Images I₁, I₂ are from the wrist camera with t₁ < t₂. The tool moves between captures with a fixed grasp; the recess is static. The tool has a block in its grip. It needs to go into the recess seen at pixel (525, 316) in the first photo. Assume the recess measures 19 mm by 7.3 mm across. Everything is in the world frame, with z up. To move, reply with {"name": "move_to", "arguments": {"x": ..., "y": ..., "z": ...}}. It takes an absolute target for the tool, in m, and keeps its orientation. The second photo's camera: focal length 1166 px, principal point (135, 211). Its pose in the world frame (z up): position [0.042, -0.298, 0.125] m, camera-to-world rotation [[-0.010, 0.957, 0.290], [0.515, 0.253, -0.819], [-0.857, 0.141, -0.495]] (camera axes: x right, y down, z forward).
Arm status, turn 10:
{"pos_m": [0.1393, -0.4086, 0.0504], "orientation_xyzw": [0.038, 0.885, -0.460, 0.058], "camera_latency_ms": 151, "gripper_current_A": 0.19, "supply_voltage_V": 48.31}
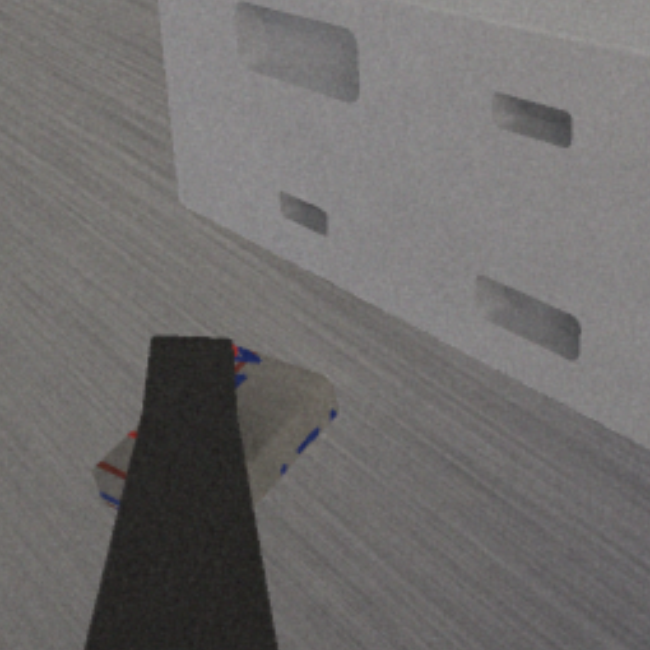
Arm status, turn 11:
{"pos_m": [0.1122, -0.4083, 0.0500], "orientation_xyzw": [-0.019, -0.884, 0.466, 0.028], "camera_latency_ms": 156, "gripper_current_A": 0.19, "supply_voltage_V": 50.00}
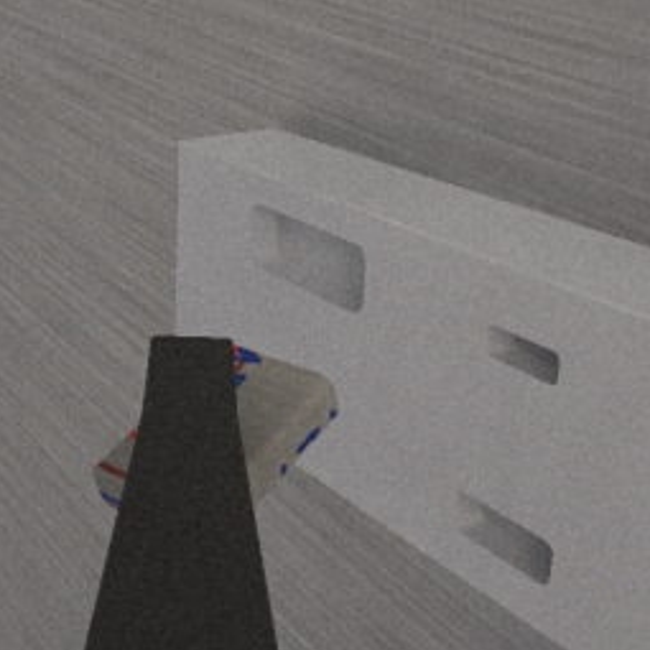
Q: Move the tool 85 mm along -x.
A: {"name": "move_to", "arguments": {"x": 0.0272, "y": -0.4083, "z": 0.0500}}
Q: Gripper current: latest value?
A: 0.19 A
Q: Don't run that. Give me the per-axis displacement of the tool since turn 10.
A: [-0.0271, 0.0003, -0.0004]
